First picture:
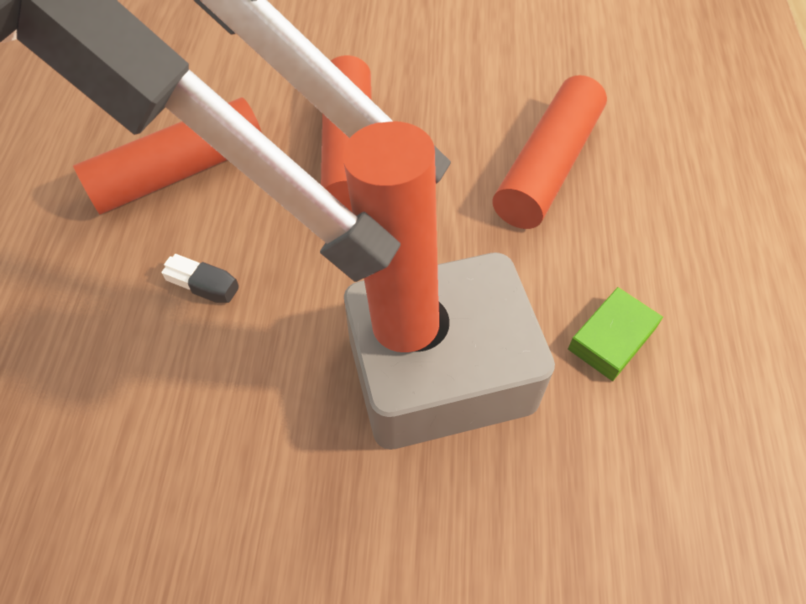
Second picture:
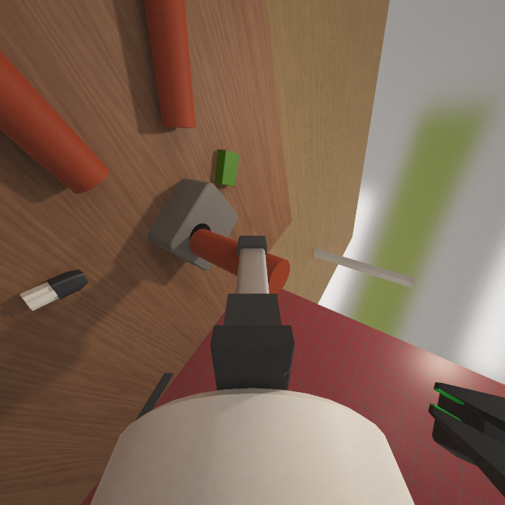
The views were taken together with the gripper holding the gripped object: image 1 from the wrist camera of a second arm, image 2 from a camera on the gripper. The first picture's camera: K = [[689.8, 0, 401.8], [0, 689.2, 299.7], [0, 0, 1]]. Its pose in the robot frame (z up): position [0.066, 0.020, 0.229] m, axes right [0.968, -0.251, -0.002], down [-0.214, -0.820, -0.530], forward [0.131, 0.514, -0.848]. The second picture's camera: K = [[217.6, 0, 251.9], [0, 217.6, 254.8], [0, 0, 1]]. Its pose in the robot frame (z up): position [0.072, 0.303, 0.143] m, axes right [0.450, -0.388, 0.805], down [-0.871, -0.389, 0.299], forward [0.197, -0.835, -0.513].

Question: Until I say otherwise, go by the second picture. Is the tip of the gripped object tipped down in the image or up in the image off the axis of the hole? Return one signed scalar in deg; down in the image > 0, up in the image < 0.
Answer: -1.5

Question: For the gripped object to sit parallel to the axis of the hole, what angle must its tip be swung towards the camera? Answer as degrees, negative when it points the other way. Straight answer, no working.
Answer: 4.0

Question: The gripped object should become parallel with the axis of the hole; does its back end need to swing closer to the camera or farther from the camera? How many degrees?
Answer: Farther, 4.0°

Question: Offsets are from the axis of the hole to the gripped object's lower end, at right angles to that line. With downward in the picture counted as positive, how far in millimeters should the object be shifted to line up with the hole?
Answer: -4.6 mm

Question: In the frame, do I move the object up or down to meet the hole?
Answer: up
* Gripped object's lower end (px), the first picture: (405, 323)
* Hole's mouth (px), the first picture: (415, 321)
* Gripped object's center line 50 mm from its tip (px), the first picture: (397, 242)
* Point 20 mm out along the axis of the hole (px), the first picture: (416, 295)
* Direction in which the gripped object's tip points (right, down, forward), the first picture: [0.06, 0.57, 0.82]
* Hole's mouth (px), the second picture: (200, 237)
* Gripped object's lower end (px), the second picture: (201, 242)
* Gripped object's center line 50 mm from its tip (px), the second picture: (238, 259)
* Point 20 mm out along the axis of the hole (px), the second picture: (215, 242)
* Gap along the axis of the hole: 2.6 mm
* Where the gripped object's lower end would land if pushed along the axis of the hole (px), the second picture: (199, 241)
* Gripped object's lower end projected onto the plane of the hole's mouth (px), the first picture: (405, 326)

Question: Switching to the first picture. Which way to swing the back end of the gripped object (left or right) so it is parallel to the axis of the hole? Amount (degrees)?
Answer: Right, 3.2°

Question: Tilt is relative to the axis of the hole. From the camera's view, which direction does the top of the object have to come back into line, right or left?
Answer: Right

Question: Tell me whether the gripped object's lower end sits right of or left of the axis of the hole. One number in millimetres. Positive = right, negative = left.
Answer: -4.0
